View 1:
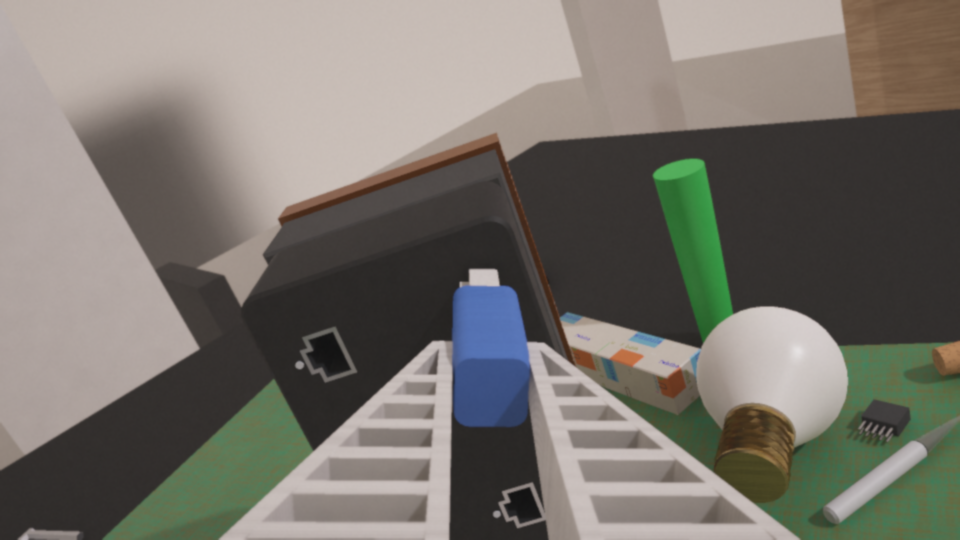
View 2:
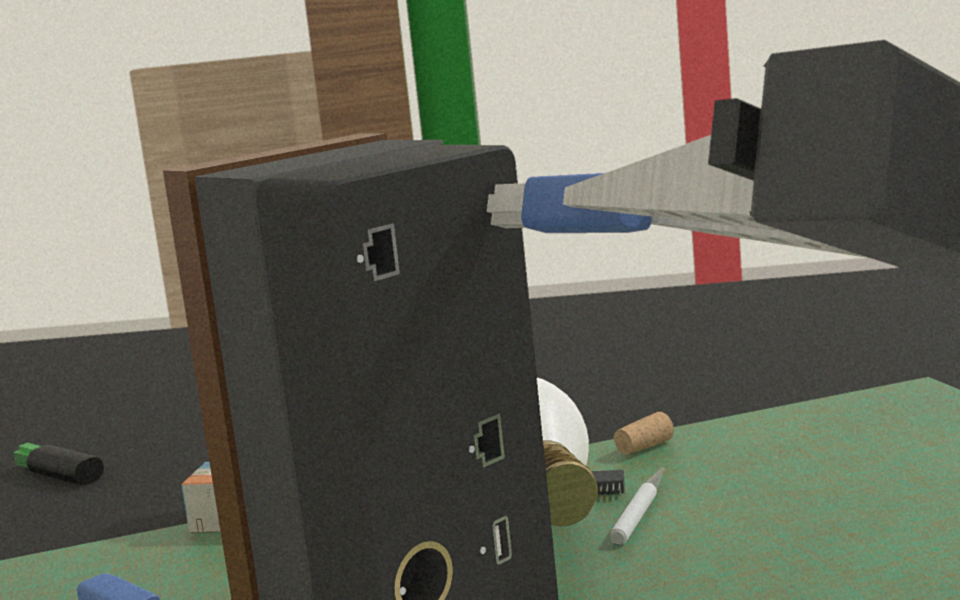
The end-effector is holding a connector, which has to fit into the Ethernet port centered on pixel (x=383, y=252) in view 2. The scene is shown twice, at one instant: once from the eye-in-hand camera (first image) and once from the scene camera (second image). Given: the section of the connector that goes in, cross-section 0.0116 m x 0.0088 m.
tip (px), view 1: (482, 291)
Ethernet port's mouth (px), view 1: (330, 354)
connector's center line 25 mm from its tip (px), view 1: (486, 333)
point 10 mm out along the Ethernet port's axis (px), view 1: (323, 375)
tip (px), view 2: (500, 206)
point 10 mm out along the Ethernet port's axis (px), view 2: (408, 254)
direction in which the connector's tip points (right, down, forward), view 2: [-0.70, -0.03, 0.71]
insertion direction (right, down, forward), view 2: [-0.70, -0.09, 0.71]
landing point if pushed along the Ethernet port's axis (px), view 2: (494, 206)
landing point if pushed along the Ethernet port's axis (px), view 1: (482, 287)

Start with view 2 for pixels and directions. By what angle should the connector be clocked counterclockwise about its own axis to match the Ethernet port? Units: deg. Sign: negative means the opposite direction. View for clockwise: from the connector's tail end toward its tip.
21

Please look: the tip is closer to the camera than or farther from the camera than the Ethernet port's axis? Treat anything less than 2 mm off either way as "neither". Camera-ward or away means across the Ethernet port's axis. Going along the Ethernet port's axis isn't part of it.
farther

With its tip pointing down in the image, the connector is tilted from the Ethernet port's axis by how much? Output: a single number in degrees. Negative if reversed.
4

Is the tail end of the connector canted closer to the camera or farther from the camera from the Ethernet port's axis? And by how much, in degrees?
0 deg

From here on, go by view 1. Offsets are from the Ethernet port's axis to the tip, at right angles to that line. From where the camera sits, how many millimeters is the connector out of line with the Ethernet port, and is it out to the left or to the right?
35.1 mm, to the right

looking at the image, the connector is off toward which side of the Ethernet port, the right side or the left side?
the right side
